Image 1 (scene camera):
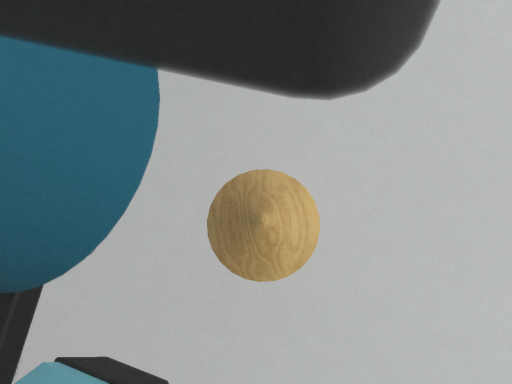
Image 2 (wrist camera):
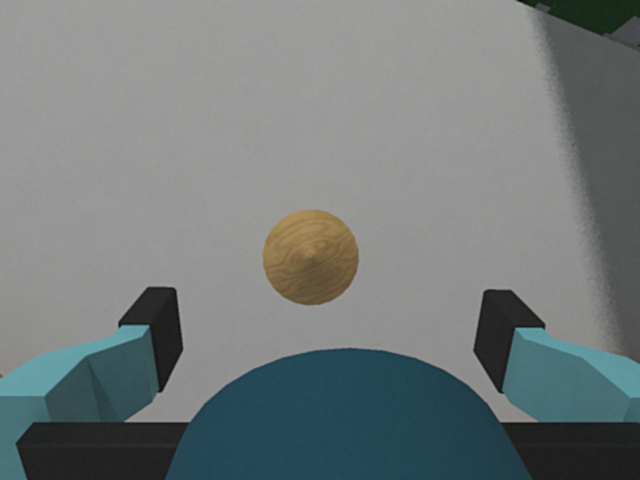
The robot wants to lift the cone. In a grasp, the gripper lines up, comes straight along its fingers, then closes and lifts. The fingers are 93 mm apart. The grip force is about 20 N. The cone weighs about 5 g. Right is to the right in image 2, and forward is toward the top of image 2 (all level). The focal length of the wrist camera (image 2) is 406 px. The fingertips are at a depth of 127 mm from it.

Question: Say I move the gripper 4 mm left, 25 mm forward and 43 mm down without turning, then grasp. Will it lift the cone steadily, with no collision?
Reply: No
